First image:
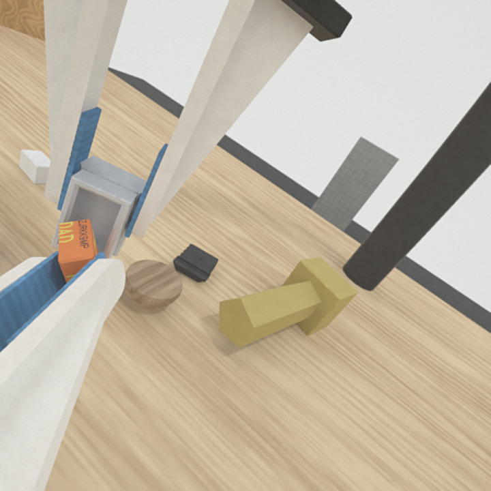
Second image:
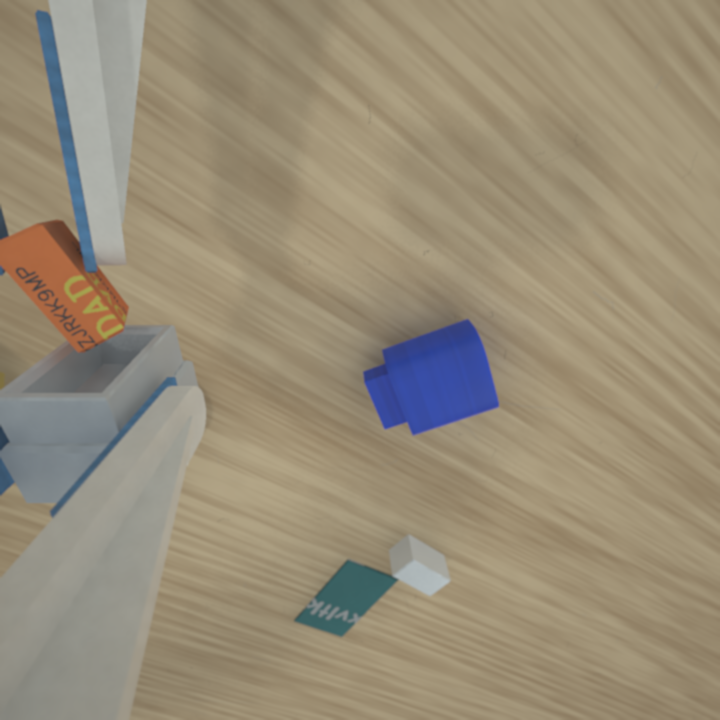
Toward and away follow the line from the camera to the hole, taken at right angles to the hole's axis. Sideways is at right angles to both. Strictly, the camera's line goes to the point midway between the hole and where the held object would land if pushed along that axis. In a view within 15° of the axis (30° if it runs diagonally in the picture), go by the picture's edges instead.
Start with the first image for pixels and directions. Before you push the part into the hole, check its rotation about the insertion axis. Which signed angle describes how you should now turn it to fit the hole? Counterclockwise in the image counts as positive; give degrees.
-26°
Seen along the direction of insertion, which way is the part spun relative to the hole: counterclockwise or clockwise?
It's spun counterclockwise.
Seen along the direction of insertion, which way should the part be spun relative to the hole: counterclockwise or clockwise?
It should be spun clockwise.
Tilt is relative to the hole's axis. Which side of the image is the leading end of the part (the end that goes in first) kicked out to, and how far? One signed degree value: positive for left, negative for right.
21°
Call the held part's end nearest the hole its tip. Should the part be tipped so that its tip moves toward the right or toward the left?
Its tip should move toward the right.
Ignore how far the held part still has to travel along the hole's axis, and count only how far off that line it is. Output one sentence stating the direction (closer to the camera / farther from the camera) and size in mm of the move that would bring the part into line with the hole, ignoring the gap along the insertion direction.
Move it 6 mm closer to the camera.
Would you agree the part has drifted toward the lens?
No
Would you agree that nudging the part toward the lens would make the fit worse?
No
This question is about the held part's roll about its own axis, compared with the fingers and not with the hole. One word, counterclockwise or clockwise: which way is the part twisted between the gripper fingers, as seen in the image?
clockwise
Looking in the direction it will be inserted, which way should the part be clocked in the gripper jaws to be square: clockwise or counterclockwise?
Counterclockwise
